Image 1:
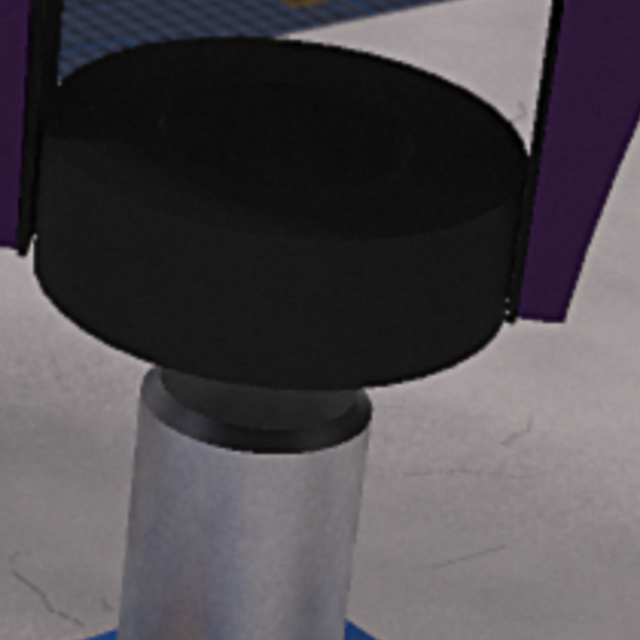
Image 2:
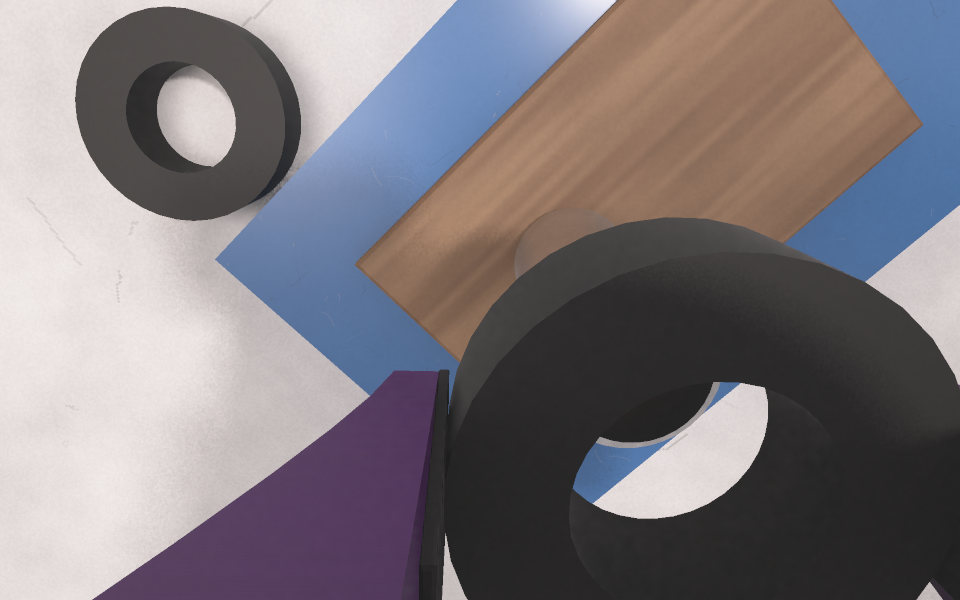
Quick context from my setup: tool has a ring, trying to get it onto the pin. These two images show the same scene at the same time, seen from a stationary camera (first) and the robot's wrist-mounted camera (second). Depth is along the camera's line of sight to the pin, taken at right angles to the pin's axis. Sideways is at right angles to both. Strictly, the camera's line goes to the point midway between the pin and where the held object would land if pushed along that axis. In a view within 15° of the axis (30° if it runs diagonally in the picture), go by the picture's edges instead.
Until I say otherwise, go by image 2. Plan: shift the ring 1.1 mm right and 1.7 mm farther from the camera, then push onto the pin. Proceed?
No. That move goes the wrong way. Move the ring 1.1 mm right and 1.7 mm closer to the camera. Then push it straight on.
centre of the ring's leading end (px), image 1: [270, 281]
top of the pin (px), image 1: [258, 382]
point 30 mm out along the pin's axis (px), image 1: [287, 121]
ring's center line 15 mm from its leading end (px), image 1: [285, 150]
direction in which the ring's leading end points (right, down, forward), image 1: [-0.10, 0.80, 0.59]
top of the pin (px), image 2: [637, 373]
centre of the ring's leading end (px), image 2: [658, 424]
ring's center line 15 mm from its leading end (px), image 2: [699, 496]
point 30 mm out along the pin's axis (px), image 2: [716, 503]
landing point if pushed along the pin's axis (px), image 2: [636, 386]
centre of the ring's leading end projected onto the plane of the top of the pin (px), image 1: [260, 374]
